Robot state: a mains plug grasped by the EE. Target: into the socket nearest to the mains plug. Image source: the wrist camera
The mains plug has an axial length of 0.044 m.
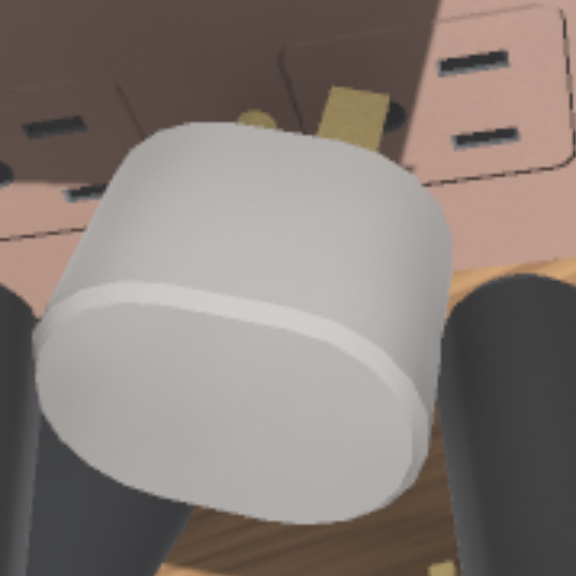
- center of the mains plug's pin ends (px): (308, 134)
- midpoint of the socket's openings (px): (432, 109)
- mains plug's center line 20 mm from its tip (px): (274, 243)
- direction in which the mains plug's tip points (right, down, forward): [0.24, -0.58, 0.78]
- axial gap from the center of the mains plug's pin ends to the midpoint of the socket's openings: 1.9 mm
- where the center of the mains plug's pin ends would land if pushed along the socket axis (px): (308, 122)
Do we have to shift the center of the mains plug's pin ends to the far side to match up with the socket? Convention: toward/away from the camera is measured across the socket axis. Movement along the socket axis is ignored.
no
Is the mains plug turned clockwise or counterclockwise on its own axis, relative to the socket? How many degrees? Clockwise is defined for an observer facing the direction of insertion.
16° clockwise
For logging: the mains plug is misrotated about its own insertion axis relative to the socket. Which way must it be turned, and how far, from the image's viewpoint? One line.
counterclockwise 16 degrees
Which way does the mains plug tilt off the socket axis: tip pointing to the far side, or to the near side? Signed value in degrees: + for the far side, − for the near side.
17
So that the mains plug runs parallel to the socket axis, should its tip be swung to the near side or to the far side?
near side
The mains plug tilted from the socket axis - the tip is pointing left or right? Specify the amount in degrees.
9° right
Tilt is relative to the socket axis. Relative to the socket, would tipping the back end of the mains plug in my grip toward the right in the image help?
Yes
